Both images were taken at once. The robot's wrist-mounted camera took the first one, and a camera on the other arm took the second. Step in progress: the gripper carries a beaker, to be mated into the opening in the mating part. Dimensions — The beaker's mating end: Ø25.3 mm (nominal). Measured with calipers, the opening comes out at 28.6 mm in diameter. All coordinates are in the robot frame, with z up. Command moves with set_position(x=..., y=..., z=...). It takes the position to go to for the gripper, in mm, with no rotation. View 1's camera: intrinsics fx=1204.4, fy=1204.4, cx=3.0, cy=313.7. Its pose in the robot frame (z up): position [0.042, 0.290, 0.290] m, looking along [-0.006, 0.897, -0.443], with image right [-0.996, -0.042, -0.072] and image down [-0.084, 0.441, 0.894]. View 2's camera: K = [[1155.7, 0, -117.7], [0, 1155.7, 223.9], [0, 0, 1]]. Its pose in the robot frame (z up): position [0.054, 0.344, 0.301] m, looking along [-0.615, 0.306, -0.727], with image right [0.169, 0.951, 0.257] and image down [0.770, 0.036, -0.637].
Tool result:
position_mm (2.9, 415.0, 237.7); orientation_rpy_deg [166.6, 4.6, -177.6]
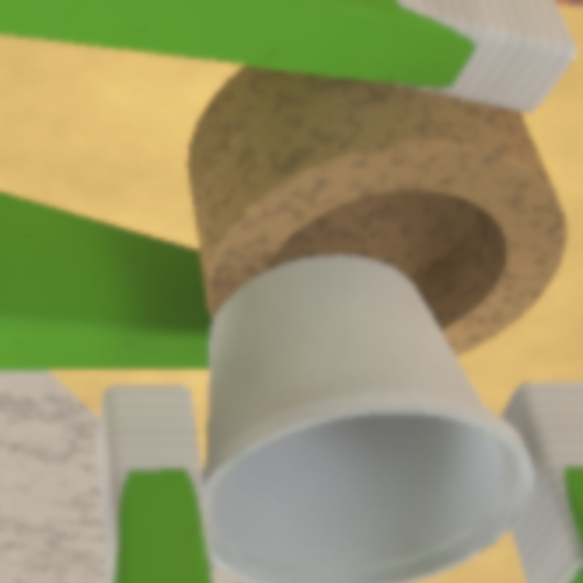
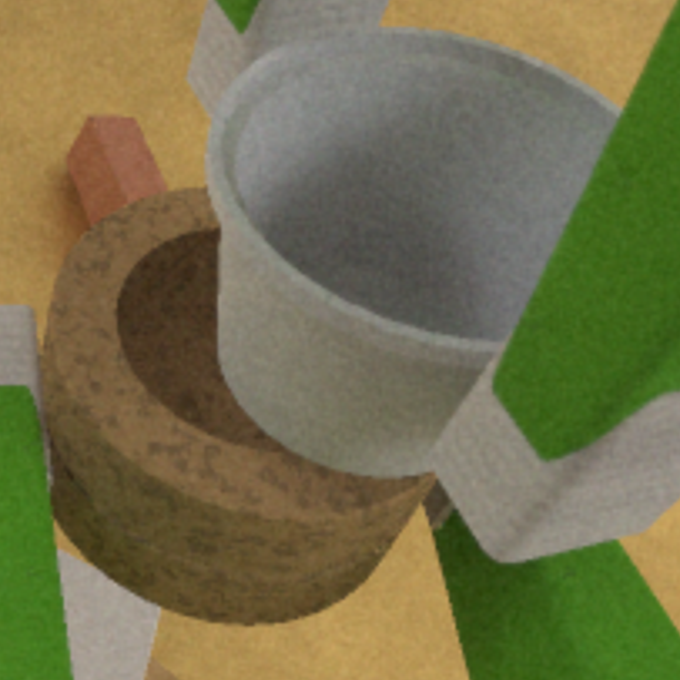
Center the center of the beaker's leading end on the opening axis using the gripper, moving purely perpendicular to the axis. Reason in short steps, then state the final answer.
Now at (2.9, 415.0, 237.7)
Move by (-7.6, -5.2, -1.9)
x: 2.9 - 7.6 = -4.7
y: 415.0 - 5.2 = 409.8
z: 237.7 - 1.9 = 235.8
Answer: set_position(x=-4.7, y=409.8, z=235.8)
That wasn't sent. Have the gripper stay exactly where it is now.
set_position(x=2.9, y=415.0, z=237.7)
